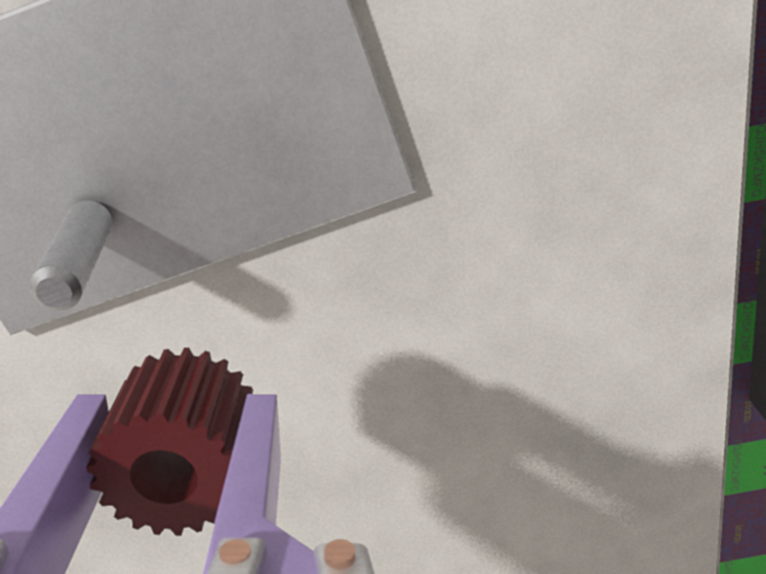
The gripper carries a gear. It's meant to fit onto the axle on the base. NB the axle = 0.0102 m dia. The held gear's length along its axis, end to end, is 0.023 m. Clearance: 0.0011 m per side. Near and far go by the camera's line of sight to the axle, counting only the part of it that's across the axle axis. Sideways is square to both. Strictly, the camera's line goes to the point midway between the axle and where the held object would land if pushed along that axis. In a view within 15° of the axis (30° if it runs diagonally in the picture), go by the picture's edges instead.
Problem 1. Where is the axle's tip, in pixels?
(53, 292)
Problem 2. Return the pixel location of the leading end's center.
(189, 405)
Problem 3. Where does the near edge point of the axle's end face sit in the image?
(57, 278)
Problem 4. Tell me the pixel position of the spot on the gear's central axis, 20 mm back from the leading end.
(167, 467)
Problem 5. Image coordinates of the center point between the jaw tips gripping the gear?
(180, 427)
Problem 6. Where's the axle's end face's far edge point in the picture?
(50, 306)
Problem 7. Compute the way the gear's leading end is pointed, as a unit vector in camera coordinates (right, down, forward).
[0.00, -0.44, 0.90]
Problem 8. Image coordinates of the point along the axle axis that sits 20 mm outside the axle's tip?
(25, 348)
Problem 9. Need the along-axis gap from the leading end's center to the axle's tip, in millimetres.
8 mm
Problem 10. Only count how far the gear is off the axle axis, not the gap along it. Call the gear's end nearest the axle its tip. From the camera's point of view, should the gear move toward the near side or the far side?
Toward the near side.
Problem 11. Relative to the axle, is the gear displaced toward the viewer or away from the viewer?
Away from the viewer
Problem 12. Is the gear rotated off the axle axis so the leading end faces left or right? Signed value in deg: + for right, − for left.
6
